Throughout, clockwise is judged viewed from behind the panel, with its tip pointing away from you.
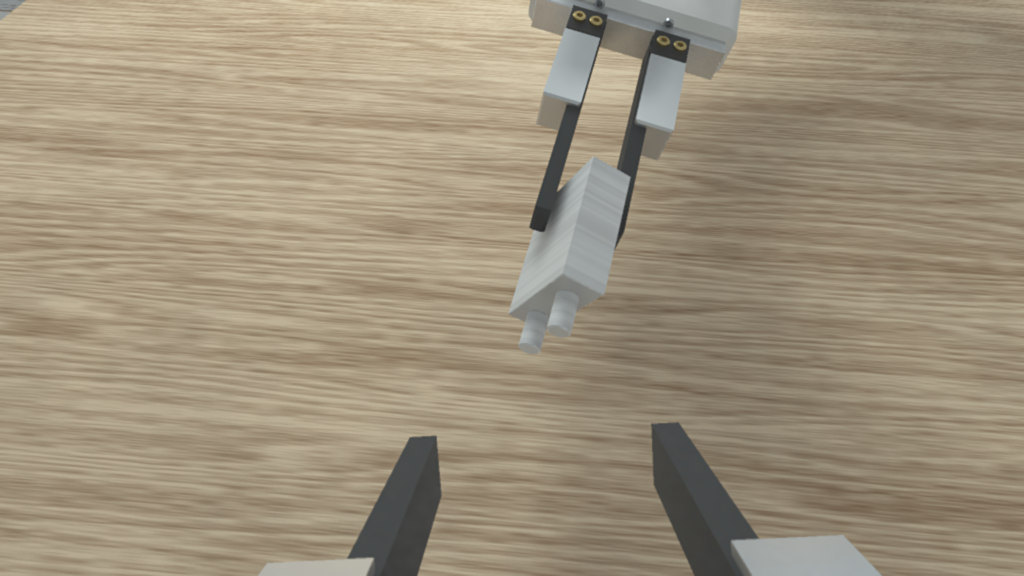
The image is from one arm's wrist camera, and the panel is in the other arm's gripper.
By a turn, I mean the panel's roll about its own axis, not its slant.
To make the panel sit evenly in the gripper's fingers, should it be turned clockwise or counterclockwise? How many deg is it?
18° clockwise

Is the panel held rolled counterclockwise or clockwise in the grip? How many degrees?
18° counterclockwise
